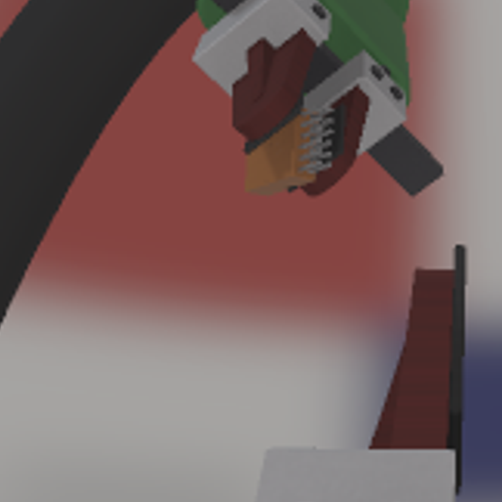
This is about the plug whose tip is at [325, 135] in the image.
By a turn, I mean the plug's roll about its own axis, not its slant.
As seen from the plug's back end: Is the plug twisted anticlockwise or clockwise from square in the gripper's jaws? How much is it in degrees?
31° clockwise

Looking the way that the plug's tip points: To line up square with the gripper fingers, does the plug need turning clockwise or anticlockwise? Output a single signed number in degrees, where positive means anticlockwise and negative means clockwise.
+31
